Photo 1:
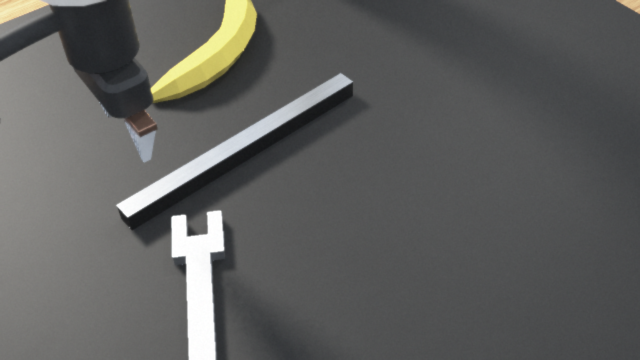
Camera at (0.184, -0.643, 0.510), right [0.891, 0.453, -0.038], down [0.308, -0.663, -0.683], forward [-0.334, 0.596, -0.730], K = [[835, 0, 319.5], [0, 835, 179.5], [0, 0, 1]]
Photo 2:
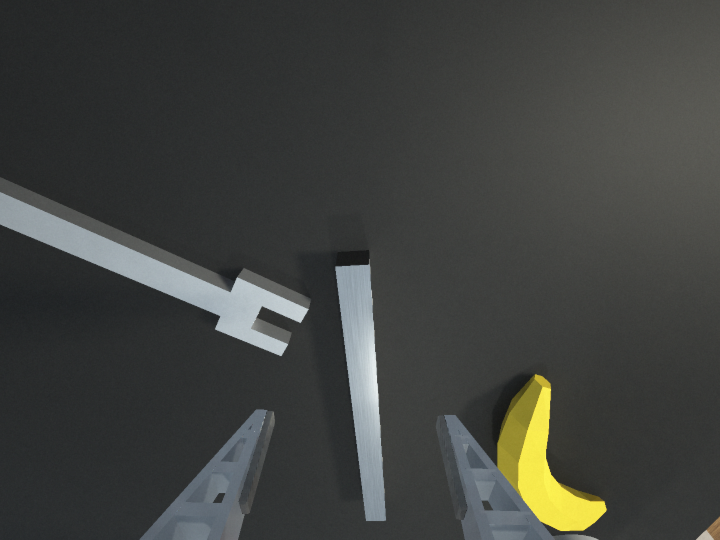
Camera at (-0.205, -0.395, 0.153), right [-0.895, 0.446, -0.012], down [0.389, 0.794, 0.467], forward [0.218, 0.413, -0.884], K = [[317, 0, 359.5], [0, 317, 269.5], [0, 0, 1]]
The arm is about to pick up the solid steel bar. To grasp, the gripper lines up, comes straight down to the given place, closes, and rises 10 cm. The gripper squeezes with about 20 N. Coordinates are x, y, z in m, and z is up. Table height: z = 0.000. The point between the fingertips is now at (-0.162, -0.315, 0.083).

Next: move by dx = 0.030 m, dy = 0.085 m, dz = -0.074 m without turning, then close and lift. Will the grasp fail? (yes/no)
no

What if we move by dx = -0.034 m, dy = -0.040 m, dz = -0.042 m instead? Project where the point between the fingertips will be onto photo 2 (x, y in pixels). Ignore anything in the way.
(390, 226)

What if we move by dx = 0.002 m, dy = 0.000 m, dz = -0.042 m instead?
(353, 337)

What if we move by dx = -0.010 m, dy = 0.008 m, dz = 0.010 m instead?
(396, 453)
